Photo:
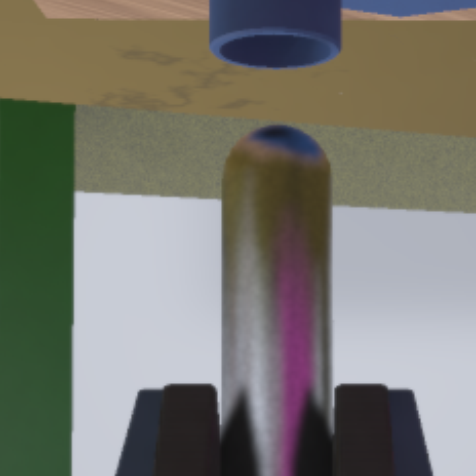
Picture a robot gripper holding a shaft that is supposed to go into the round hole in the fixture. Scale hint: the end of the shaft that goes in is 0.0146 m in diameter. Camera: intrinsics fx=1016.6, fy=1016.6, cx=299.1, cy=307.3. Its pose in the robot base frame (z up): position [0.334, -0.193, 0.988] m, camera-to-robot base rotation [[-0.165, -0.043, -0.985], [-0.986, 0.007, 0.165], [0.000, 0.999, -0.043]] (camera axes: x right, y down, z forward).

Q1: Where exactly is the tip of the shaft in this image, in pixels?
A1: (277, 126)
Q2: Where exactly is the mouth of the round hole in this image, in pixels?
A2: (275, 51)
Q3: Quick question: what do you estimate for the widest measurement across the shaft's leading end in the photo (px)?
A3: 22 px
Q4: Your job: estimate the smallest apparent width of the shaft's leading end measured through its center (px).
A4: 5 px
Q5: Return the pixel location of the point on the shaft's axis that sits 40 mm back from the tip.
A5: (277, 431)
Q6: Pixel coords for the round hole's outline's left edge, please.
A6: (219, 51)
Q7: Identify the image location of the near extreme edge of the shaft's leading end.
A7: (277, 124)
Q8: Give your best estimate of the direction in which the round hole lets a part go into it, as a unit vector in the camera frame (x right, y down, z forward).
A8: [0.00, -1.00, 0.04]
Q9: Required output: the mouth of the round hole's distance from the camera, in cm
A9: 14.0 cm
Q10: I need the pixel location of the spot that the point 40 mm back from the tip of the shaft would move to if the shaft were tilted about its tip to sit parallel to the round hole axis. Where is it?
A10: (277, 431)
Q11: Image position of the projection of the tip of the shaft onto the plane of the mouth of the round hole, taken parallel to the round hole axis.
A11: (277, 50)
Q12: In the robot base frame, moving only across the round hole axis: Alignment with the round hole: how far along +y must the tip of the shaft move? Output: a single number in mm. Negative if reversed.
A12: +0.4
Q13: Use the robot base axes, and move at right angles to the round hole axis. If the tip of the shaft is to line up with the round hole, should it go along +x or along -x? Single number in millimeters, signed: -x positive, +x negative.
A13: +0.7
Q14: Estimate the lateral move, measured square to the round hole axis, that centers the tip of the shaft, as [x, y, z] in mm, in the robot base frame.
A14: [-0.7, 0.4, 0.0]
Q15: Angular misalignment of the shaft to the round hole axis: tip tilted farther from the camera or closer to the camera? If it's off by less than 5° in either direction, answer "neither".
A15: neither
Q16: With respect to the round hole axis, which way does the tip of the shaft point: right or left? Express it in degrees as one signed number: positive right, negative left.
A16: 0
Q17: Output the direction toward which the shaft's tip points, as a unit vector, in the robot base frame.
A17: [0.00, 0.00, -1.00]
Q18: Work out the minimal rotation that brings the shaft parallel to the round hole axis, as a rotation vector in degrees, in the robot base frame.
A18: [0, 0, 0]
